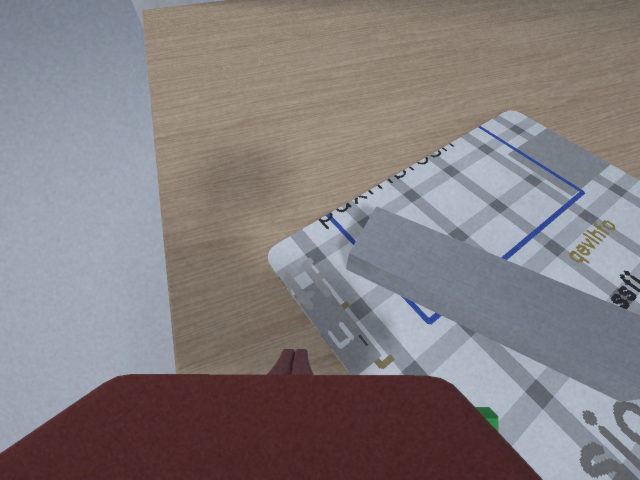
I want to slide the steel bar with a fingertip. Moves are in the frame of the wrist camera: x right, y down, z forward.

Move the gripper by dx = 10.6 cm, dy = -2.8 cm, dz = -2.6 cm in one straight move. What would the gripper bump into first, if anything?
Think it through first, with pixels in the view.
Path of the gripper's tip: (295, 358) to (549, 313)
Height above the table: 1.2 cm to 5.0 cm
Nothing is in the way.
Answer: Nothing

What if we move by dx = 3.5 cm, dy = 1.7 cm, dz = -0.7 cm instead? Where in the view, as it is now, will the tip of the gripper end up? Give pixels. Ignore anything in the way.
(368, 399)
